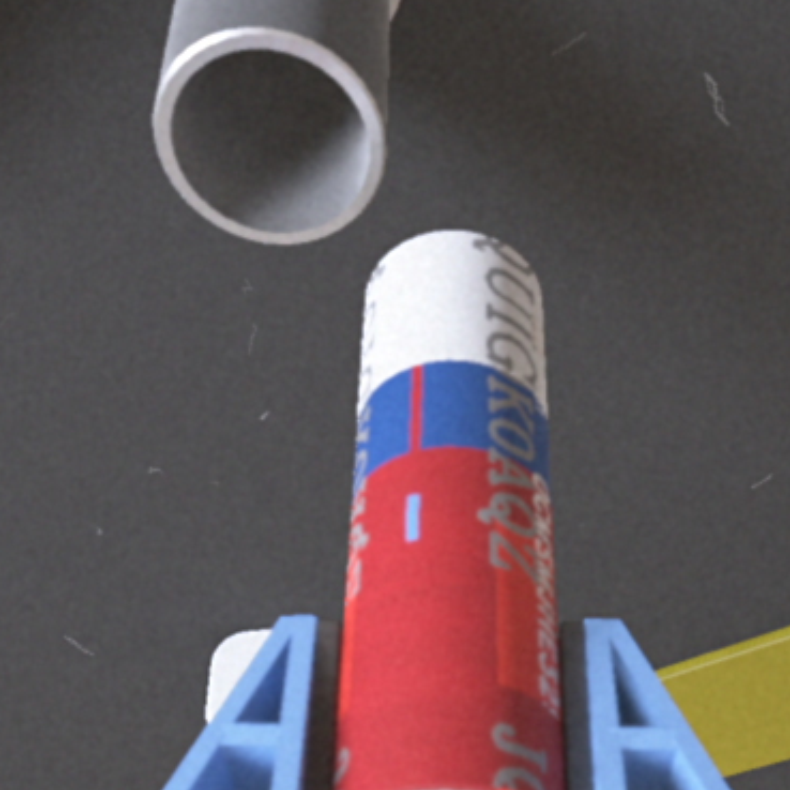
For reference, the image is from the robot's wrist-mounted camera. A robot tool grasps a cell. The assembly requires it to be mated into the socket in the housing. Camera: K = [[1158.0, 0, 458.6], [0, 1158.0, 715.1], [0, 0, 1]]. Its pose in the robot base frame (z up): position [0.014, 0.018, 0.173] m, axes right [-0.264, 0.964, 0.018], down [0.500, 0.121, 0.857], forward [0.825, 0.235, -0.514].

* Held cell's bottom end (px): (454, 304)
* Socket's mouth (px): (271, 147)
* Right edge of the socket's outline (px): (369, 155)
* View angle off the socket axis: 34 degrees
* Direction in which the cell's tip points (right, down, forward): [0.00, -0.86, 0.50]
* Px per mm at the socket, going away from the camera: 8.1
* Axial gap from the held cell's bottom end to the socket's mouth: 12 mm
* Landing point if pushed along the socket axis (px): (452, 239)

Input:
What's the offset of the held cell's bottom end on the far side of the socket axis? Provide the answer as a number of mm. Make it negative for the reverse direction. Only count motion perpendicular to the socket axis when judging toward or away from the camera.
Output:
10

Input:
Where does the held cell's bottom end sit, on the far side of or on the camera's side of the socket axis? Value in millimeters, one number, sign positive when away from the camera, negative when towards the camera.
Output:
10

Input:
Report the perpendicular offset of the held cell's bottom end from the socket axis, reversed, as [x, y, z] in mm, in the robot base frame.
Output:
[-6.6, -23.5, 0.0]

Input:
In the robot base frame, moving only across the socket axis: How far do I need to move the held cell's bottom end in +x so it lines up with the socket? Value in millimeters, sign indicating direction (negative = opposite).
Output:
-7

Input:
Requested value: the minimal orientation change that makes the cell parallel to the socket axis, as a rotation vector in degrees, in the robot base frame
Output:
[-1, -1, 0]

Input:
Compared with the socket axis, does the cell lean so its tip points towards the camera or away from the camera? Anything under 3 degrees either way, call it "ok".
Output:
ok

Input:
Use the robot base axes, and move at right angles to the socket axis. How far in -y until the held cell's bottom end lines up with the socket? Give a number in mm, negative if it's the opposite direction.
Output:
24
